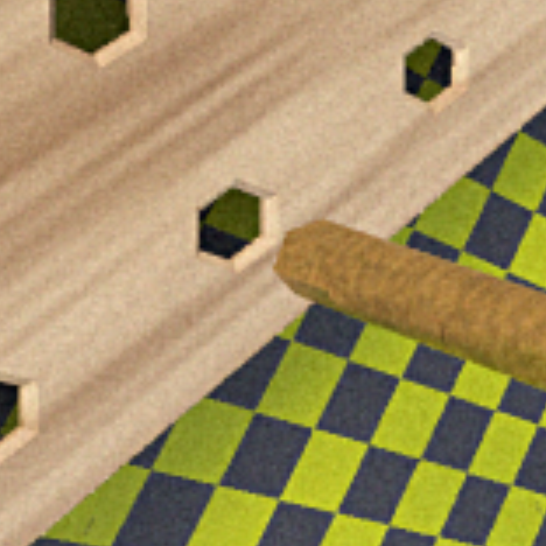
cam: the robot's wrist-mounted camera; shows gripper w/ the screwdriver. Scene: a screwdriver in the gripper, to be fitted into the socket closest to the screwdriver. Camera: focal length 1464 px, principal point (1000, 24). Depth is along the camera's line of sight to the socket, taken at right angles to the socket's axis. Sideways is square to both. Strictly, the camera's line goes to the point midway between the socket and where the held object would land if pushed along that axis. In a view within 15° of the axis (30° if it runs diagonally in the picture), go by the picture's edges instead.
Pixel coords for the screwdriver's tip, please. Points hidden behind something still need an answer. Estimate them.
(306, 255)
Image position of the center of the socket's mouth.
(237, 225)
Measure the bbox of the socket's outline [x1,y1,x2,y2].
[203, 189, 270, 262]
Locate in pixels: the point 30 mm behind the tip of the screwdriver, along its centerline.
(492, 321)
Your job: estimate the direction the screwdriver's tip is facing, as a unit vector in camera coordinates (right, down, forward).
[-0.85, -0.14, 0.51]
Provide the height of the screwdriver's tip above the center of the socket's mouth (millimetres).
12.2 mm
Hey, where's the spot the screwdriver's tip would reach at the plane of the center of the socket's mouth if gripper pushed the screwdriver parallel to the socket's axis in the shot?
(241, 233)
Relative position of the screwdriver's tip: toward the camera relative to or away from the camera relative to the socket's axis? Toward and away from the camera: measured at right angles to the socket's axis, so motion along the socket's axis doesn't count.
Away
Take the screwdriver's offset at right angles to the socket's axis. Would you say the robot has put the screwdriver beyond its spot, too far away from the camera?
Yes
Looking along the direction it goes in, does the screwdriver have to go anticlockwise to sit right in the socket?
Yes
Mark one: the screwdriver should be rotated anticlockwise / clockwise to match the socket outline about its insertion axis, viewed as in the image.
anticlockwise
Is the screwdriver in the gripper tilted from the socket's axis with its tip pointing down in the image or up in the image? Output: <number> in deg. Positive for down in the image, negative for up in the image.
0
